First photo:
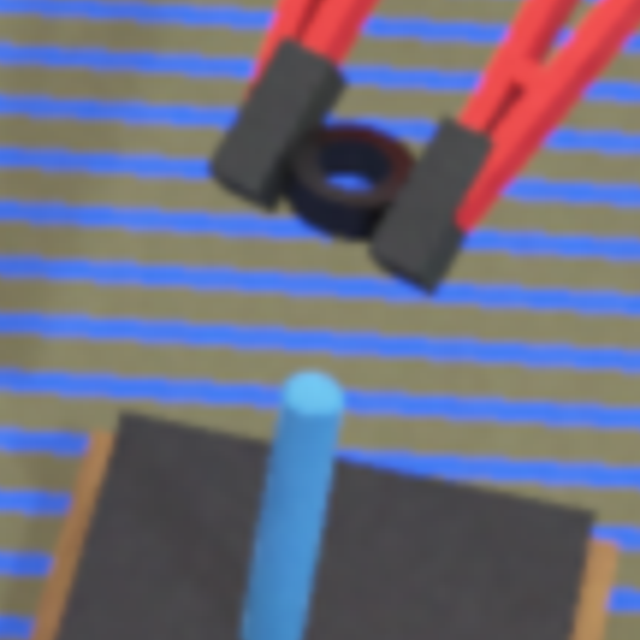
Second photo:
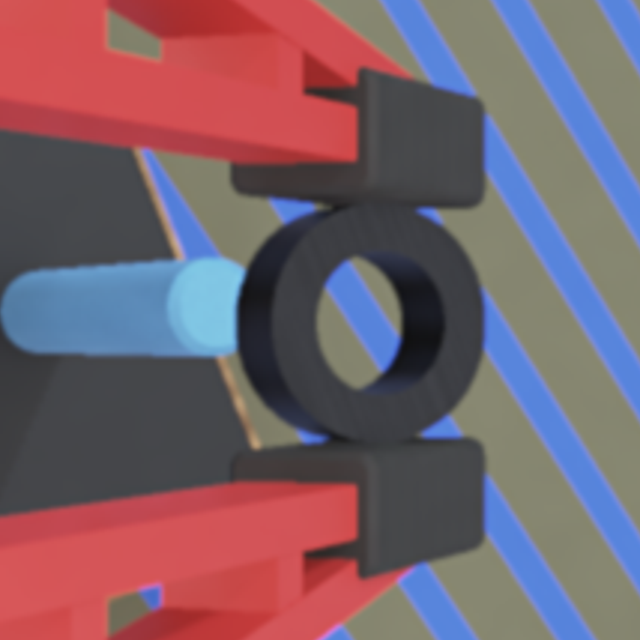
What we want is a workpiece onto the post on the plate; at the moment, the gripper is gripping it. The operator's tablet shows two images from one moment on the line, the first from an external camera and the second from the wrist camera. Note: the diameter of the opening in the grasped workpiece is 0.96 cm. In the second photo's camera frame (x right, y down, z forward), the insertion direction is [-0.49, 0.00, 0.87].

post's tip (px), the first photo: [313, 390]
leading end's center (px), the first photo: [348, 202]
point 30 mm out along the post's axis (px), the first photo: [344, 213]
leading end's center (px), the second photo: [339, 323]
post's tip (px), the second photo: [217, 307]
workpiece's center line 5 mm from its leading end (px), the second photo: [372, 322]
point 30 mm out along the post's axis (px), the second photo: [387, 302]
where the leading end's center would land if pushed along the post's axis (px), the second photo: [180, 324]
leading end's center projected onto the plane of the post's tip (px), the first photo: [318, 372]
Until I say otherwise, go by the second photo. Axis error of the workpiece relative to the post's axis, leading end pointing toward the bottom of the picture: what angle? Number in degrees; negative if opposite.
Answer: 0
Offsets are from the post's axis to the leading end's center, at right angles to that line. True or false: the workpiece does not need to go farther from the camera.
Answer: False
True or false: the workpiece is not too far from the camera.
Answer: True
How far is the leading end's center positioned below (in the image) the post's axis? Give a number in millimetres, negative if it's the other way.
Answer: 1.4
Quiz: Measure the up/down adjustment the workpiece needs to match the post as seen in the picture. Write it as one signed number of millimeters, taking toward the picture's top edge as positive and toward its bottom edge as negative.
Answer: +1.4 mm
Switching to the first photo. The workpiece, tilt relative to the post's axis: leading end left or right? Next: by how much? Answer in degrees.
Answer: 0°
